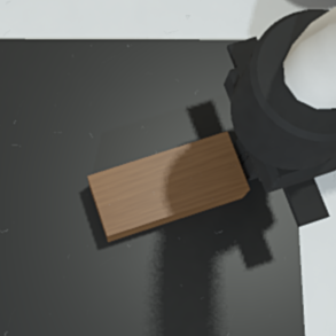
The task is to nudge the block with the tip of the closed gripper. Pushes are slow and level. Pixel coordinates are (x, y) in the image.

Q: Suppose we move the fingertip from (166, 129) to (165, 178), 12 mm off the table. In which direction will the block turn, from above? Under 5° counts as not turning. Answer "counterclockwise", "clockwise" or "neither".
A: neither
